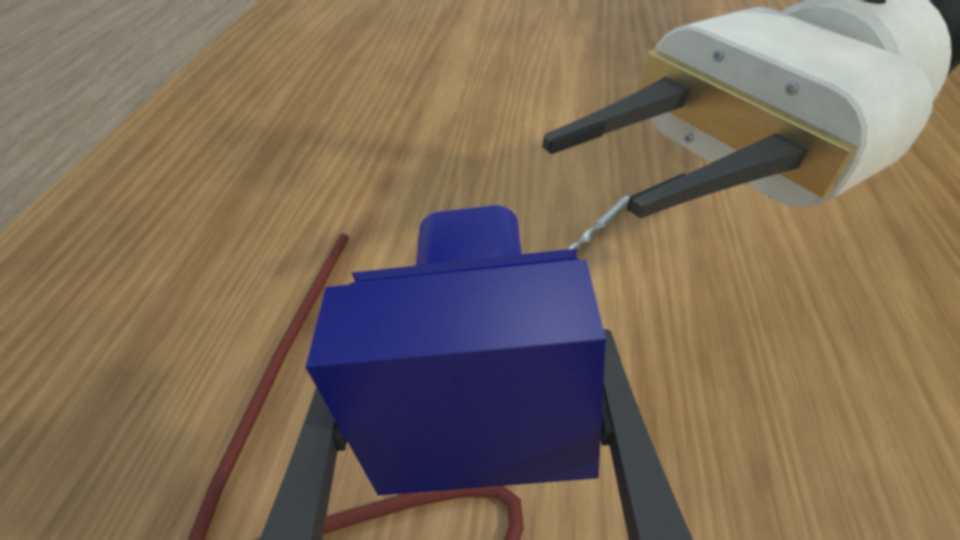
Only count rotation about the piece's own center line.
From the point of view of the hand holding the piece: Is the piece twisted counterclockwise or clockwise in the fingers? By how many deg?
counterclockwise, 7°
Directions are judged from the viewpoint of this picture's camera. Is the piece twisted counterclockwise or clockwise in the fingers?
counterclockwise
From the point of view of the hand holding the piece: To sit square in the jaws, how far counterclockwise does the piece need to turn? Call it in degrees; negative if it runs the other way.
-7
